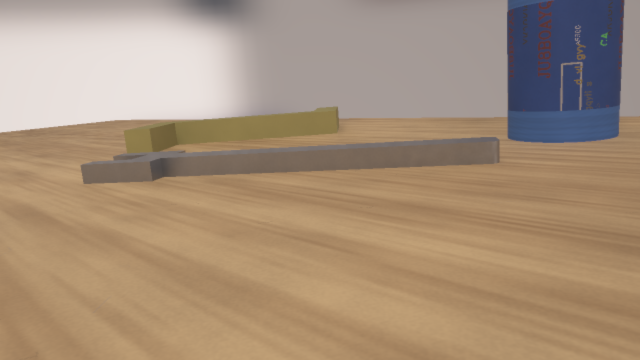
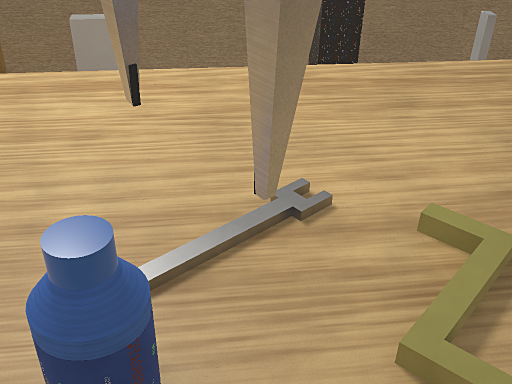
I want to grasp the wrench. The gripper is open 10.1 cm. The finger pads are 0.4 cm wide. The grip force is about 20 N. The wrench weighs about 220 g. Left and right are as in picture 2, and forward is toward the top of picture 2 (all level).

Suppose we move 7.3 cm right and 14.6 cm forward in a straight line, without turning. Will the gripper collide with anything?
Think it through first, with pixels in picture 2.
Path of the gripper's tip: [189, 143] to [319, 43]
Height above the table: 12.4 cm to 12.4 cm
Nothing is in the way.
Answer: No
